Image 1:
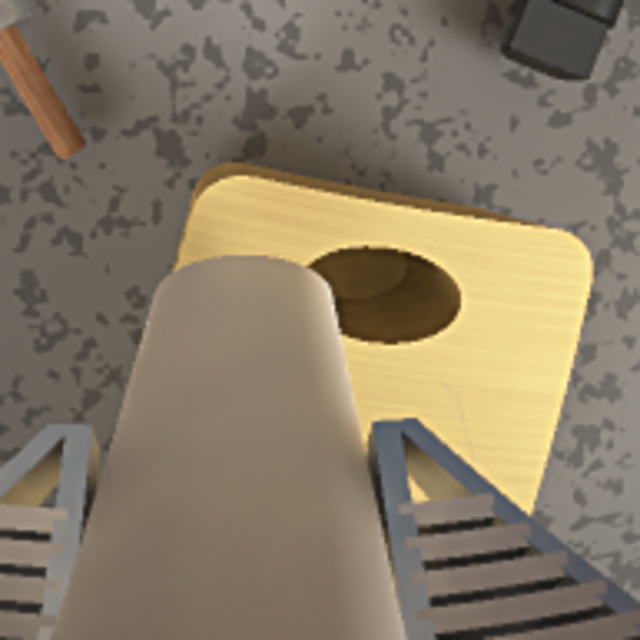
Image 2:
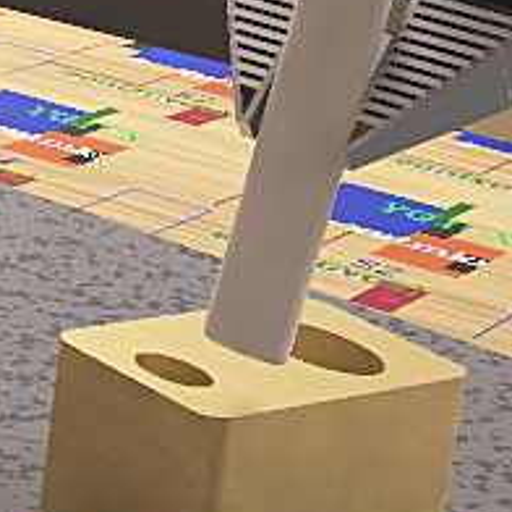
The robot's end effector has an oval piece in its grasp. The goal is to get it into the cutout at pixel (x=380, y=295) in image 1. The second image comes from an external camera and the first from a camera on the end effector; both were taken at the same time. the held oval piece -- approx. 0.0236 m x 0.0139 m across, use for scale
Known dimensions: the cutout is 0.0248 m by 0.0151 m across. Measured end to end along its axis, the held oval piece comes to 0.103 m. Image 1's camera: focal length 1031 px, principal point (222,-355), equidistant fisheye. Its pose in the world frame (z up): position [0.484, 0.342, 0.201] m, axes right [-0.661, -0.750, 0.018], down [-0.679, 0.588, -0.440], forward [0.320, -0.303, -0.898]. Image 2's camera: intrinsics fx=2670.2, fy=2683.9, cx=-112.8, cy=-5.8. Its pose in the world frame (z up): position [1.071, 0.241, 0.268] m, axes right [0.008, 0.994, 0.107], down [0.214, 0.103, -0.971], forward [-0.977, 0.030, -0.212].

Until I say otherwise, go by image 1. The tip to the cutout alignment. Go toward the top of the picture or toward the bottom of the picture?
Down
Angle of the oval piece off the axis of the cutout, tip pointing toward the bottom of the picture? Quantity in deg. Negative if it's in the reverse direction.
-10
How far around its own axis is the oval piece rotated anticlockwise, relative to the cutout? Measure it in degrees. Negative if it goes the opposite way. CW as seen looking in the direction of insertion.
15
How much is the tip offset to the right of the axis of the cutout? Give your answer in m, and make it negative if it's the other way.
-0.0205
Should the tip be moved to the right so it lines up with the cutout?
Yes
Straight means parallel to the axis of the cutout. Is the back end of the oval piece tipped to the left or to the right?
left
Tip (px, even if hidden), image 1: (243,298)
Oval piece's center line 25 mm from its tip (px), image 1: (240,372)
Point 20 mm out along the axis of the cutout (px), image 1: (406,320)
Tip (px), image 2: (243,350)
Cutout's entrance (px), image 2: (173,369)
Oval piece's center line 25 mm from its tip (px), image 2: (271,251)
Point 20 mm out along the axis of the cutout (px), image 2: (184,292)
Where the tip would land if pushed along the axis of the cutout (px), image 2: (236,397)
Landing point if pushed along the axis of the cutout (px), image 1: (240,284)
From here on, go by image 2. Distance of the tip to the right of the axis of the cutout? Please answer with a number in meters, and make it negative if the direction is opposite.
0.0161
